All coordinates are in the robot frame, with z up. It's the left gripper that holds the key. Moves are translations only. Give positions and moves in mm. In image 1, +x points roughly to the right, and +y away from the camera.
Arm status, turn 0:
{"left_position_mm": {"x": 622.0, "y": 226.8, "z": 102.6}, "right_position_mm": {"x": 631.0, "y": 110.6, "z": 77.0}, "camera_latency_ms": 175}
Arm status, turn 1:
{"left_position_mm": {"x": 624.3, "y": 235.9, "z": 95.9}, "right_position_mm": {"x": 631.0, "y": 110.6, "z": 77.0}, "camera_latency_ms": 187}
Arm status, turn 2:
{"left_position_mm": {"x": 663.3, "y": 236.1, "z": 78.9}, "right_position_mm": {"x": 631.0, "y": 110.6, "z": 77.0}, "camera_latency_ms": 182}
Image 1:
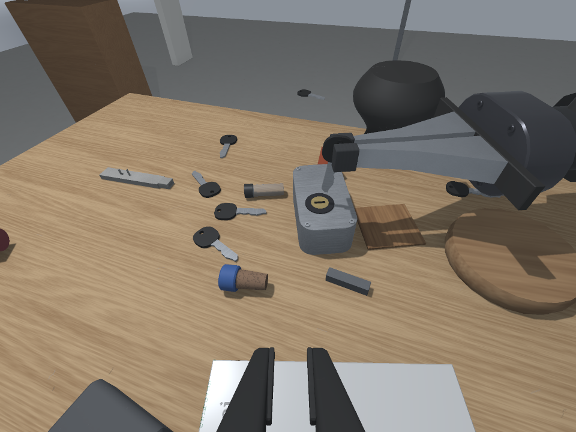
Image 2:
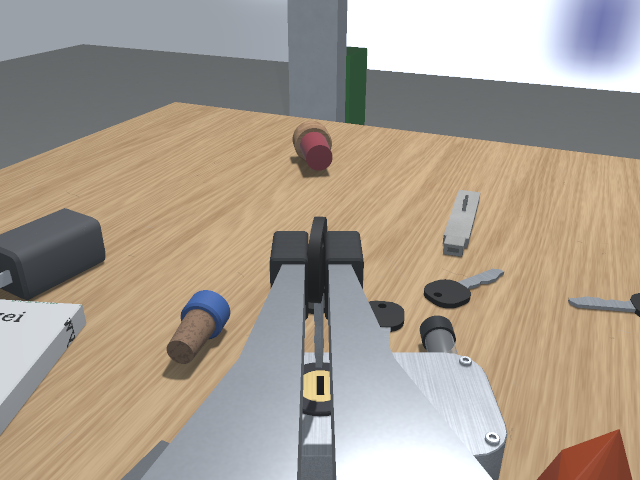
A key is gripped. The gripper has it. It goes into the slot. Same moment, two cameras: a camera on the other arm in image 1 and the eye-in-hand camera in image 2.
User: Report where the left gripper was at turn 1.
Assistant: {"x": 624.3, "y": 235.9, "z": 95.9}
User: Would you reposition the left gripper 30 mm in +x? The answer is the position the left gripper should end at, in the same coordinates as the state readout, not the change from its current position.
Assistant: {"x": 693.3, "y": 236.1, "z": 78.9}
